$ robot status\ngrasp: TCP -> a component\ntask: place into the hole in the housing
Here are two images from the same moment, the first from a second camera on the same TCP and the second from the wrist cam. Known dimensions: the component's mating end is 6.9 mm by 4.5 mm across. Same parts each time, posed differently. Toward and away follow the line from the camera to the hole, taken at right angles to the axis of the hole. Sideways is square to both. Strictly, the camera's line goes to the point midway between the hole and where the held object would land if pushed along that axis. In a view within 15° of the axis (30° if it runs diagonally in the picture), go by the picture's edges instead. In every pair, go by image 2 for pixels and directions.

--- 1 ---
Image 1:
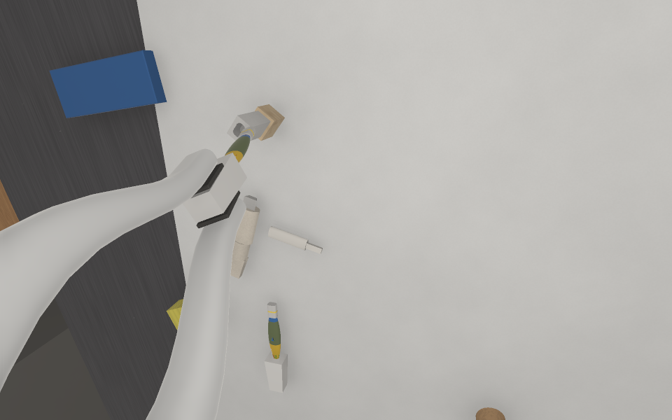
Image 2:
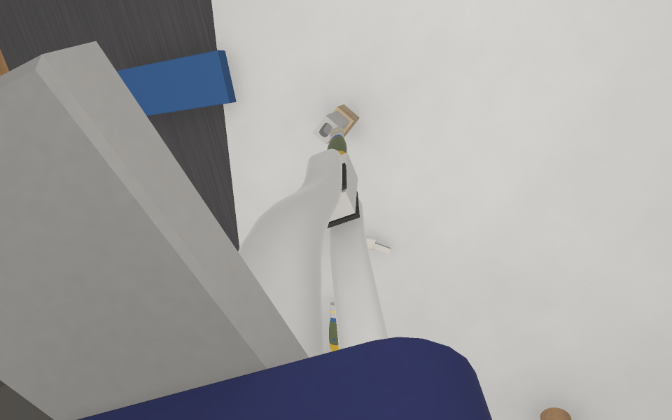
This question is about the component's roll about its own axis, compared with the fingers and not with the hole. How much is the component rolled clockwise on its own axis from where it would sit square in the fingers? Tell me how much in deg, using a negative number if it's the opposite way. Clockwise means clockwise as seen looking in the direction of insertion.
0
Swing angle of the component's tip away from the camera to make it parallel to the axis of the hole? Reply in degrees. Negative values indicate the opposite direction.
-8
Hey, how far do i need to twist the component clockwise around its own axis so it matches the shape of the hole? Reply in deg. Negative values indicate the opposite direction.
-31
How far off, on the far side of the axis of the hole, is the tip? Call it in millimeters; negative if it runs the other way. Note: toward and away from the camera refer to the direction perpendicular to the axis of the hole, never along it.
-5.6
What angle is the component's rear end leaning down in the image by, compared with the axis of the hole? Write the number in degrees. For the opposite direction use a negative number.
16
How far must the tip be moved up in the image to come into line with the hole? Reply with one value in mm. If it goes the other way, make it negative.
3.3
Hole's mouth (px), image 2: x=325, y=130
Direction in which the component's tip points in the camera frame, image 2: [0.01, -0.51, 0.86]

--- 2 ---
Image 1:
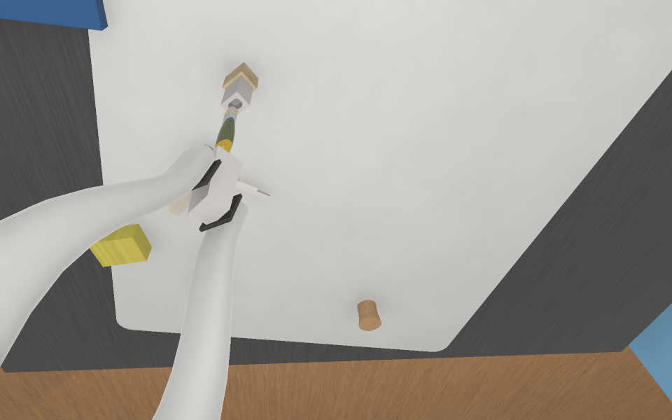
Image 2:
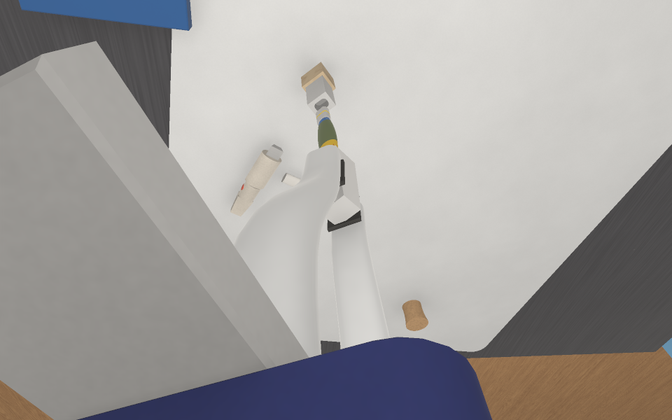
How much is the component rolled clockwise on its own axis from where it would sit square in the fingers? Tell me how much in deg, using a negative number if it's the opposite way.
-20
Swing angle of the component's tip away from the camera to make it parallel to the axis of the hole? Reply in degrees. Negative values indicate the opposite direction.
1
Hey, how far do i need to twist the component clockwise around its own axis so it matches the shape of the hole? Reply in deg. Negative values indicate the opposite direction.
7
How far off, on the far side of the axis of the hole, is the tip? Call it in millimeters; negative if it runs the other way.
-1.5
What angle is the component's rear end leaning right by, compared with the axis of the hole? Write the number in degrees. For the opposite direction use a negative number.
1
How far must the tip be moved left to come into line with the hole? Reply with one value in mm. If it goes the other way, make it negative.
-0.3
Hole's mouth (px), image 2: x=321, y=105
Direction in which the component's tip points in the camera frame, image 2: [-0.11, -0.64, 0.76]
